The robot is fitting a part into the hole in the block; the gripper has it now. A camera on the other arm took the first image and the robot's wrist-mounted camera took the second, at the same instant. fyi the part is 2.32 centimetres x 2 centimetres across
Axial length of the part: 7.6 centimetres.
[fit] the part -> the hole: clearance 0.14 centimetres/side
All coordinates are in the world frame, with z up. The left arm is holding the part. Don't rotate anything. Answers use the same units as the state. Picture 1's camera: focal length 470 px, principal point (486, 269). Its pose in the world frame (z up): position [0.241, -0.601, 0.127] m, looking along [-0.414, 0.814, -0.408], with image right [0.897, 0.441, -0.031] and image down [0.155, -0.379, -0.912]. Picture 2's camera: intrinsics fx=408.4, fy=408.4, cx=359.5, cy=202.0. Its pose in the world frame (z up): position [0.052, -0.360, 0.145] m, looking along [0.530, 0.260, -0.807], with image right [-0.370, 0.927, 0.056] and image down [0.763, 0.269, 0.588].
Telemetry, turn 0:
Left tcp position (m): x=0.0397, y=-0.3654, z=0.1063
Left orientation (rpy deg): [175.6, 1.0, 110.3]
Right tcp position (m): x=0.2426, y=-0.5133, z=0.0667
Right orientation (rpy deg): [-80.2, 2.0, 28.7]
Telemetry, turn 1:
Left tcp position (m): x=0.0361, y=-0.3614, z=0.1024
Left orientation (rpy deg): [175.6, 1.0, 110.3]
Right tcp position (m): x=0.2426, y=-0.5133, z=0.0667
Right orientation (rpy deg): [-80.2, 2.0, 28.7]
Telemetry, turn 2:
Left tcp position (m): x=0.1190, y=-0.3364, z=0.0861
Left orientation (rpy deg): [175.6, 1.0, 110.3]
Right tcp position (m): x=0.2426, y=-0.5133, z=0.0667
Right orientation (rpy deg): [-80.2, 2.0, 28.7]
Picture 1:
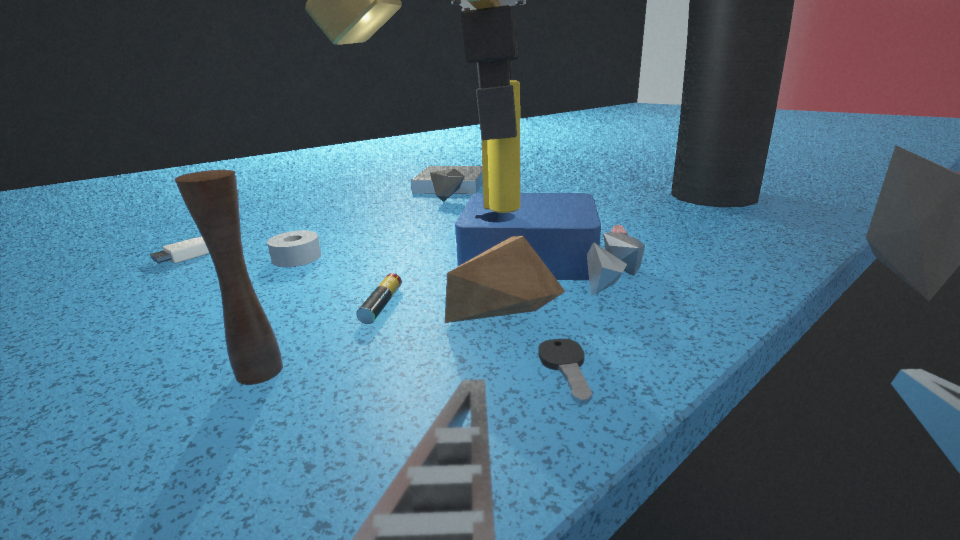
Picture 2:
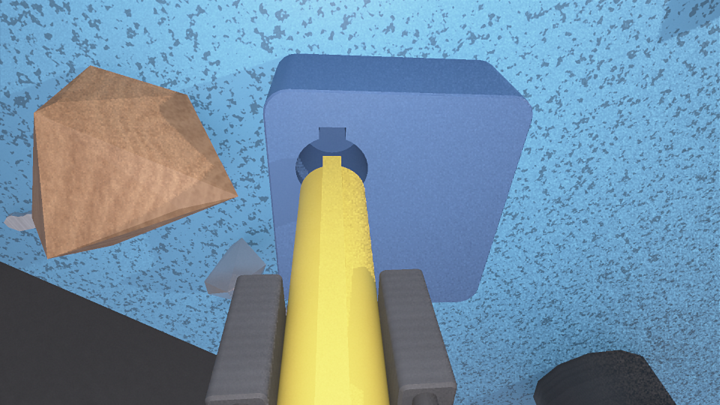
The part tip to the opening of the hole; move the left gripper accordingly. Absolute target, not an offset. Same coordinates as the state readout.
x=0.1148, y=-0.3381, z=0.0808
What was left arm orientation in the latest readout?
[175.6, 1.0, 110.3]
